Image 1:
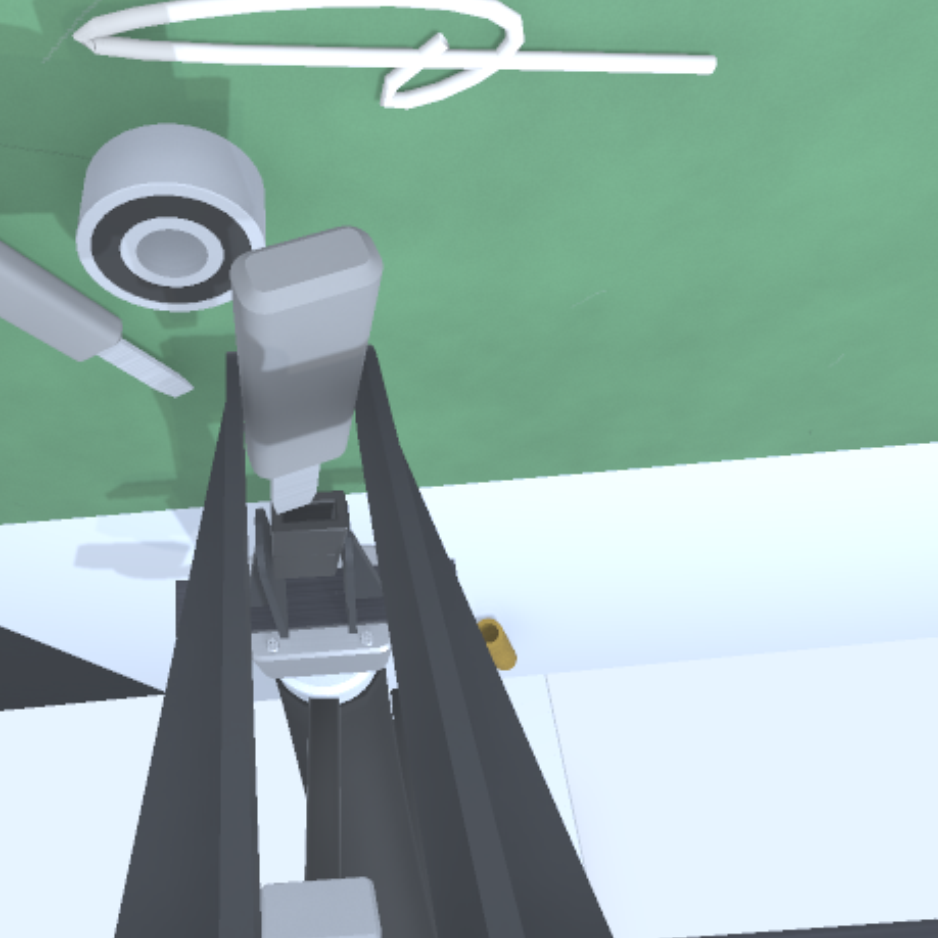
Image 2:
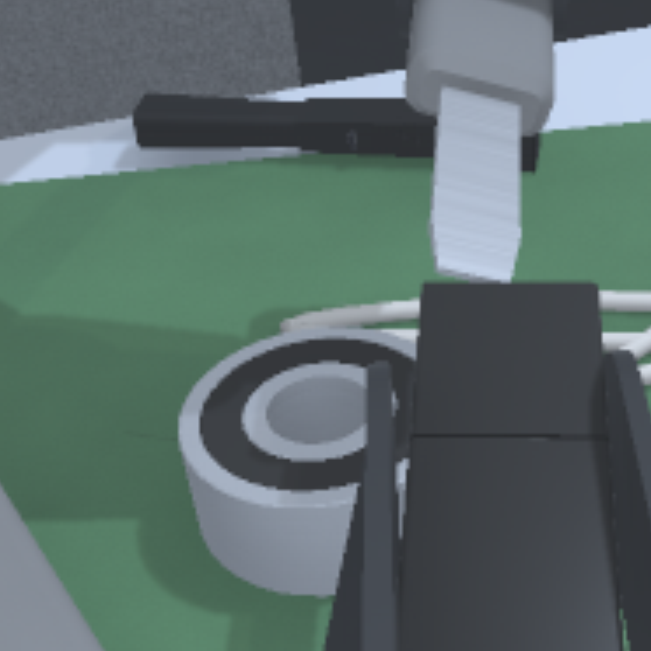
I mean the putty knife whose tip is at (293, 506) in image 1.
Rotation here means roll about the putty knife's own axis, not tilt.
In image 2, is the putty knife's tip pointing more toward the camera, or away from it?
Toward

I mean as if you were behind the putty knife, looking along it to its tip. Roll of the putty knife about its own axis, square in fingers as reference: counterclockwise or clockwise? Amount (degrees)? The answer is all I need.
Counterclockwise, 16°
